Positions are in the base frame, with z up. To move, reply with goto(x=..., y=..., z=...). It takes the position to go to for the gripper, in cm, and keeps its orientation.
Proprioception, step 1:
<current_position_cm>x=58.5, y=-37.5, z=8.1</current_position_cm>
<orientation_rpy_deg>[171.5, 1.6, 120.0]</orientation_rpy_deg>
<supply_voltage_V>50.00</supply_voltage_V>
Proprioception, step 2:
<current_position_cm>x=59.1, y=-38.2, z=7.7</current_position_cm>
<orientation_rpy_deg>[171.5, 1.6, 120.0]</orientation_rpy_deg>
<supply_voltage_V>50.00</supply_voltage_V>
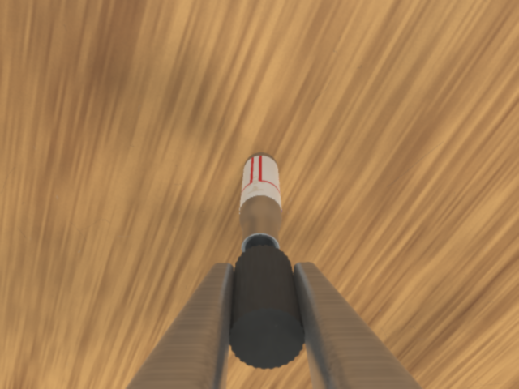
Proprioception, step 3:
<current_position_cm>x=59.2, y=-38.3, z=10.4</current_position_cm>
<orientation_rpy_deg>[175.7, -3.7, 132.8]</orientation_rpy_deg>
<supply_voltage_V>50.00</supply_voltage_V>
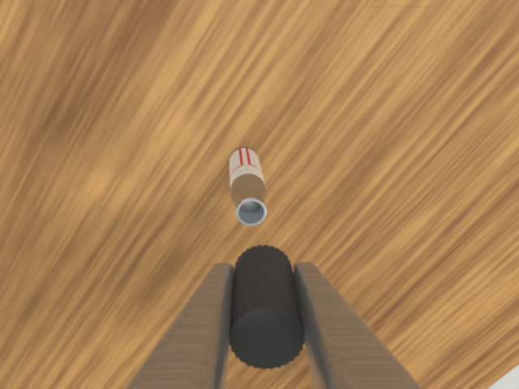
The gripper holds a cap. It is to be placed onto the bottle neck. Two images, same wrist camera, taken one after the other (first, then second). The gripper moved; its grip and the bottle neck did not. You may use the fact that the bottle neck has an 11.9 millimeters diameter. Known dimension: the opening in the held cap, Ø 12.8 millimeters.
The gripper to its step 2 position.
goto(x=59.1, y=-38.2, z=7.7)

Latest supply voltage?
50.00 V

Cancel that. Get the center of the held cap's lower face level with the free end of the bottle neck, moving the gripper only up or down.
goto(x=59.2, y=-38.3, z=6.6)
